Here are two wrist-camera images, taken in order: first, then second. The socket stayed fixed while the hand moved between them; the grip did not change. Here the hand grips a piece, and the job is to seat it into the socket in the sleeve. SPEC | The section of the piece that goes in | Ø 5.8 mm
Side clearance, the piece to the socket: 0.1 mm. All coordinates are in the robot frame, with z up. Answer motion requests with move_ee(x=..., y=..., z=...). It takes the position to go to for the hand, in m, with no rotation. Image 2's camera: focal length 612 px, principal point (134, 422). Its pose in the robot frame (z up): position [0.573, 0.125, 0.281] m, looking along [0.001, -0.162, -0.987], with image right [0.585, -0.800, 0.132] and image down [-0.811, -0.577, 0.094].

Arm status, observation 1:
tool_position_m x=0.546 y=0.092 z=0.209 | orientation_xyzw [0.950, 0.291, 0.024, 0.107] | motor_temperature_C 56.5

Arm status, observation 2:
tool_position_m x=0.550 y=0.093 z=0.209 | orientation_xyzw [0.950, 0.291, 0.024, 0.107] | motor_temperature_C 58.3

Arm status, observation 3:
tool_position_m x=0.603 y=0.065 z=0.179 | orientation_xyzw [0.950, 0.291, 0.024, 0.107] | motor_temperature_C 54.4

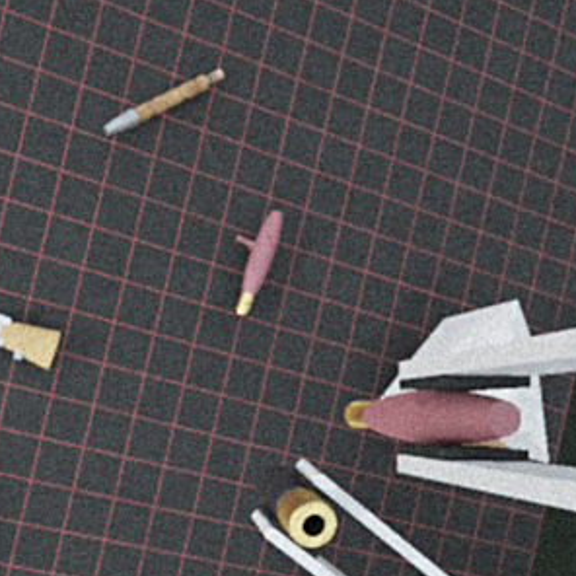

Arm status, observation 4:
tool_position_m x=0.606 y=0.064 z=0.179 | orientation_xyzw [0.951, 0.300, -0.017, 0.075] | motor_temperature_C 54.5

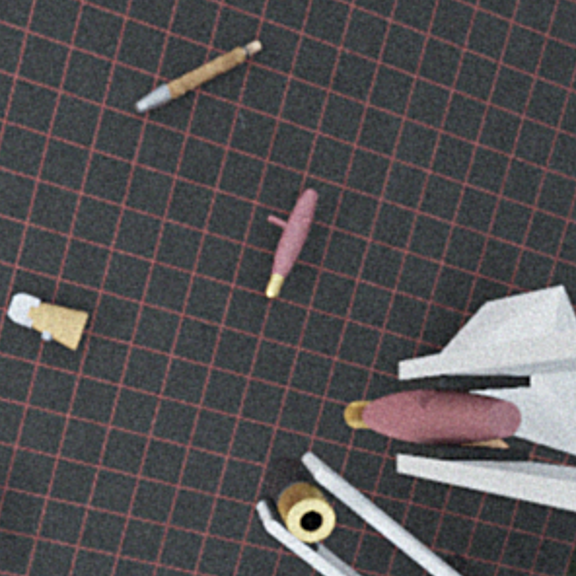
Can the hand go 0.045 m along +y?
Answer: move_ee(x=0.606, y=0.109, z=0.179)

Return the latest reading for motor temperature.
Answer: 54.5 C

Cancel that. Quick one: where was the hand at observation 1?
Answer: x=0.546 y=0.092 z=0.209
